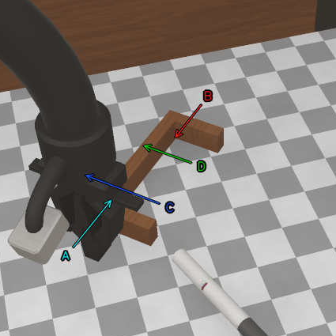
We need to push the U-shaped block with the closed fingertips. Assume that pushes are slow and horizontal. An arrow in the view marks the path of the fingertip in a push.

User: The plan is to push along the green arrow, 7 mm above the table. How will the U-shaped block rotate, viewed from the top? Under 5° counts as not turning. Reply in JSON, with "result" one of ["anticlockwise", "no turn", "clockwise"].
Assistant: {"result": "anticlockwise"}
